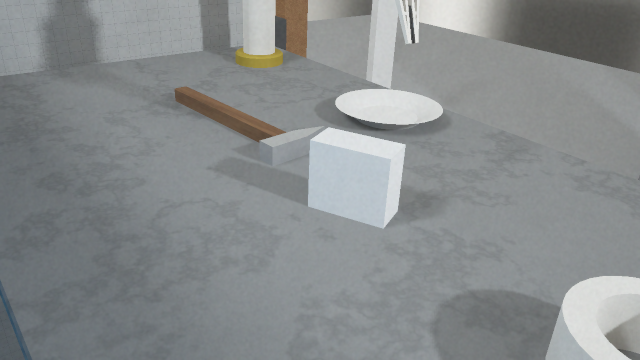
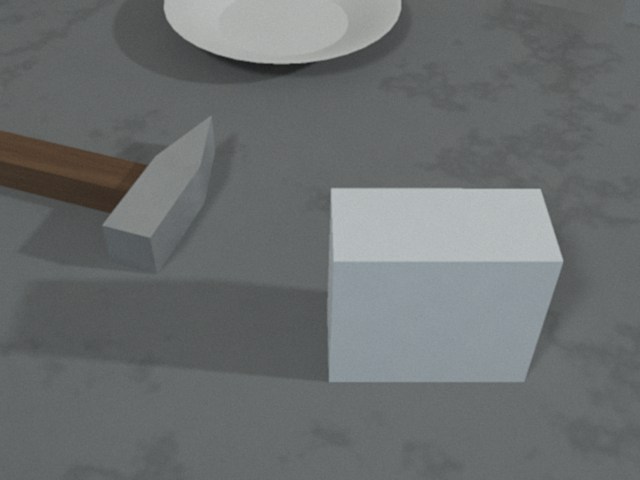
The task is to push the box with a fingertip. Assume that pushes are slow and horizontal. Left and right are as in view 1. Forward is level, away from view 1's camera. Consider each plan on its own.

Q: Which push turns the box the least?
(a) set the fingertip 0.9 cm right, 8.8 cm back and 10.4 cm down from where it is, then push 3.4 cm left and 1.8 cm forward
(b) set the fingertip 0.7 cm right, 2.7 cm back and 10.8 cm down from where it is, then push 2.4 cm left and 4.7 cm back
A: (a)

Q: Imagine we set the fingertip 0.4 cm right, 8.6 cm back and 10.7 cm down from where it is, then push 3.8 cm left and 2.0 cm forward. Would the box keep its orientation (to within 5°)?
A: Yes.

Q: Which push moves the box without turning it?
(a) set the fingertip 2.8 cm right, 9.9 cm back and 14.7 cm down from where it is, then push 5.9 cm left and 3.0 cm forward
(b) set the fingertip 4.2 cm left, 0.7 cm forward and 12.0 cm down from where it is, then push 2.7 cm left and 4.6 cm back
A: (a)

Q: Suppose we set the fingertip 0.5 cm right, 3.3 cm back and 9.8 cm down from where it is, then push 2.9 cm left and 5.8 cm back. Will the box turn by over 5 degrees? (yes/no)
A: yes

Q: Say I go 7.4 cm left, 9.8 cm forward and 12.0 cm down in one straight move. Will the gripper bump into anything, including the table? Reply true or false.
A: false
